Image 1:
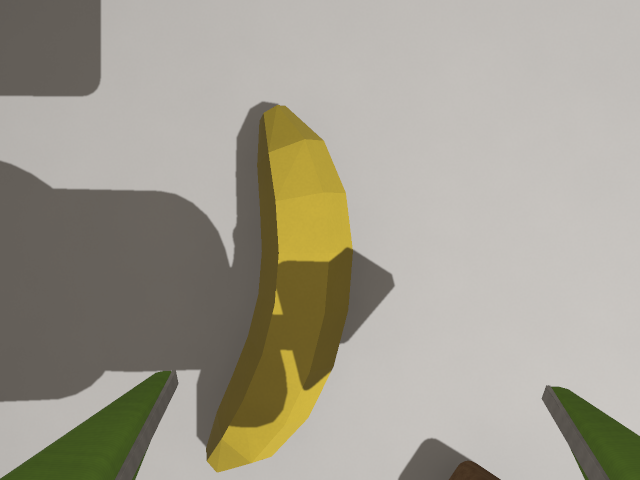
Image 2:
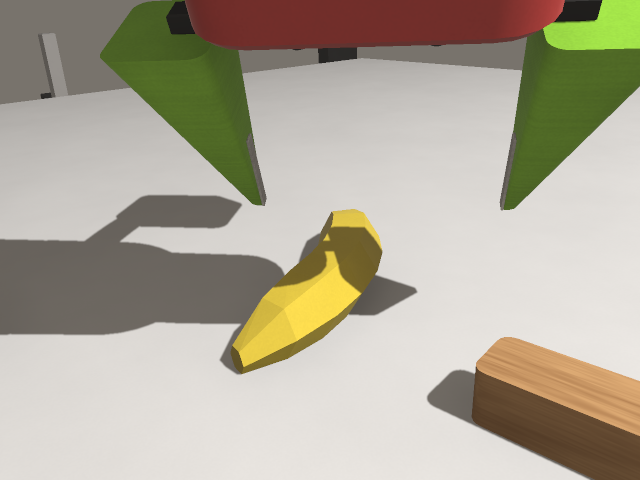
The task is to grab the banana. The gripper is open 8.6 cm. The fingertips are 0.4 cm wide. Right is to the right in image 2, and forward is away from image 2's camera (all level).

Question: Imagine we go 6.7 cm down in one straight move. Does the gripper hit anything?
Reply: Yes.
